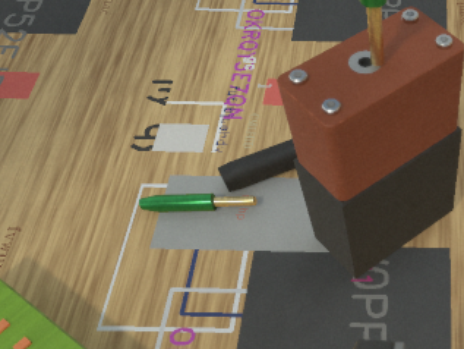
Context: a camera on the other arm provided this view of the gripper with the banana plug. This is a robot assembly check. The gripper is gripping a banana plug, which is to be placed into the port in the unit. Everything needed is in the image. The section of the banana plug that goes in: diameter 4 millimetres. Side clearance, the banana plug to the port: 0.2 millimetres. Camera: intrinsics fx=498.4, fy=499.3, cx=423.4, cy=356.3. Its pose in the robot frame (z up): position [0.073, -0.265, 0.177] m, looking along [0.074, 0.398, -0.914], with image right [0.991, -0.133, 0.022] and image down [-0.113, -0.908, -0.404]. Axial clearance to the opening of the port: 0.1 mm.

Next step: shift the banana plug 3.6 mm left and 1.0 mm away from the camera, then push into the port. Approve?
Yes. It's already straight, so go ahead.
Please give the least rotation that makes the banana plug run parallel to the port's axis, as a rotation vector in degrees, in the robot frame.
[0, 0, 0]
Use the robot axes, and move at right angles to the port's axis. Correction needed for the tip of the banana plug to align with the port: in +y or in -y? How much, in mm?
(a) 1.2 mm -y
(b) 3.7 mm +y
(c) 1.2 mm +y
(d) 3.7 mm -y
c
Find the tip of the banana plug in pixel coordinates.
(377, 63)
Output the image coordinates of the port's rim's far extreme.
(365, 57)
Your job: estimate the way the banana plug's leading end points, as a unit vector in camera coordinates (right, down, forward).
[-0.02, 0.40, 0.91]
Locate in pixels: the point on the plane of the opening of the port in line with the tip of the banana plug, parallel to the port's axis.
(377, 64)
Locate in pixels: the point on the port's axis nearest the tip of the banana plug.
(365, 61)
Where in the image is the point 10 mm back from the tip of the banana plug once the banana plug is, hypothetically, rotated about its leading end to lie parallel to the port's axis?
(375, 29)
